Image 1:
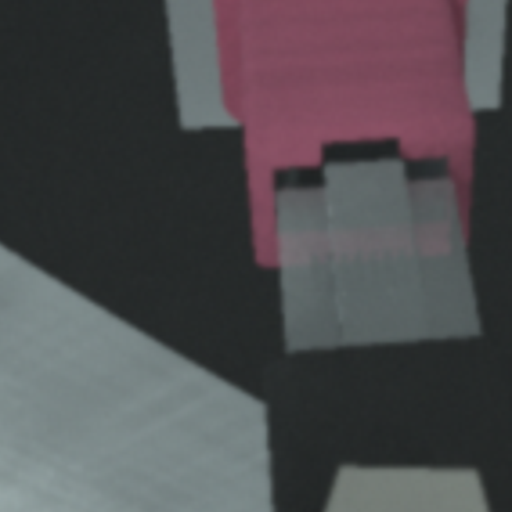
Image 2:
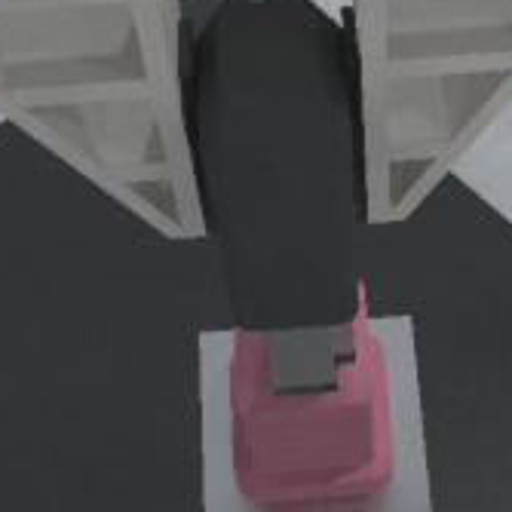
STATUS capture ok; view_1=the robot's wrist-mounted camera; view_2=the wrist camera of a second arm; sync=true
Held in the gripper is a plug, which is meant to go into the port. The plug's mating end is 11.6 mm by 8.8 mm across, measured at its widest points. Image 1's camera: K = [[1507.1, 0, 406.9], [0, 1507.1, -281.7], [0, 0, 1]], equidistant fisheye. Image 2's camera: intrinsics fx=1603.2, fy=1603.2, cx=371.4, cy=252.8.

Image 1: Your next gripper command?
It's lined up and straight, so push it straight in.

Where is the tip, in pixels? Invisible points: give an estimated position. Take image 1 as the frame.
(364, 214)

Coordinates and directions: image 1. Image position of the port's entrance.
(361, 195)

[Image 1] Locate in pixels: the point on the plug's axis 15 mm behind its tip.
(387, 397)

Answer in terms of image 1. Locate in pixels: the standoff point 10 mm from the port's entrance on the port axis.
(375, 311)

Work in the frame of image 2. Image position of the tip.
(301, 337)

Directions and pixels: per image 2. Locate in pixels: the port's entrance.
(301, 344)

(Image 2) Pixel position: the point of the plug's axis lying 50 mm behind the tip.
(267, 44)

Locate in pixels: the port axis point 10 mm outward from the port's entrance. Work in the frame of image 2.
(296, 299)

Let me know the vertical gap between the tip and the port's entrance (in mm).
2 mm

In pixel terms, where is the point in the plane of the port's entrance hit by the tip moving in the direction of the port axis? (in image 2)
(302, 345)

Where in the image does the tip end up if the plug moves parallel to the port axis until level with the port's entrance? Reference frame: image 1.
(361, 195)
